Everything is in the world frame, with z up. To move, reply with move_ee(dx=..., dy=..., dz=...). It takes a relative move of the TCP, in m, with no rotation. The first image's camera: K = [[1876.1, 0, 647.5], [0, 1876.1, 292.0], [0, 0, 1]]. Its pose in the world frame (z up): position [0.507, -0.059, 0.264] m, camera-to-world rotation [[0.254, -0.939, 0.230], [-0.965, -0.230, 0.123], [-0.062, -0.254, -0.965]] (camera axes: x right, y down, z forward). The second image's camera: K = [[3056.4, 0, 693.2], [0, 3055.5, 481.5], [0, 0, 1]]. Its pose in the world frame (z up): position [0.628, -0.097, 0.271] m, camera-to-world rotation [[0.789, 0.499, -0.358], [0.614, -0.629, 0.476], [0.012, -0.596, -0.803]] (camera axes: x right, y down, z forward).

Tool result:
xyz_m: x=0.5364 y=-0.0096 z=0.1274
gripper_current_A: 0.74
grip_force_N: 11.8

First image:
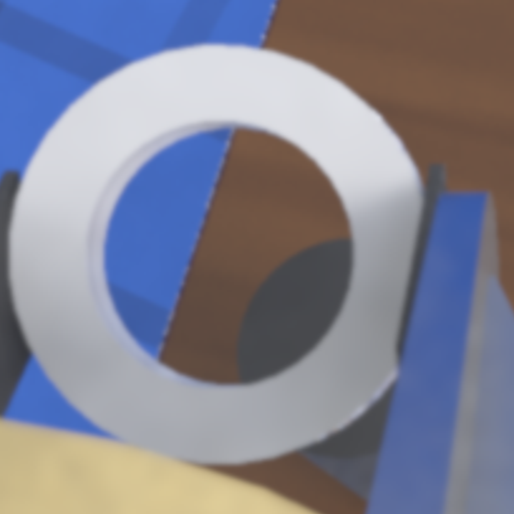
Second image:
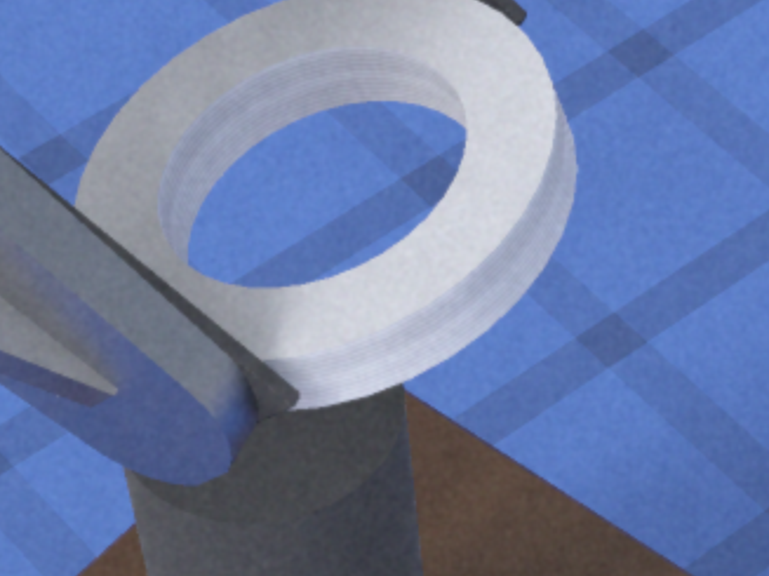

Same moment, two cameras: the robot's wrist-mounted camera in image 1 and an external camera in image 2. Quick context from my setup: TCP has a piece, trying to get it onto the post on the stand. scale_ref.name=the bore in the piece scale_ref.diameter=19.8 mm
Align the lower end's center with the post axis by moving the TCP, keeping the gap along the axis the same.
move_ee(dx=-0.0022, dy=-0.0068, dz=0.0000)

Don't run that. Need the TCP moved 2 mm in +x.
move_ee(dx=0.0020, dy=0.0000, dz=0.0000)

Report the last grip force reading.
11.8 N
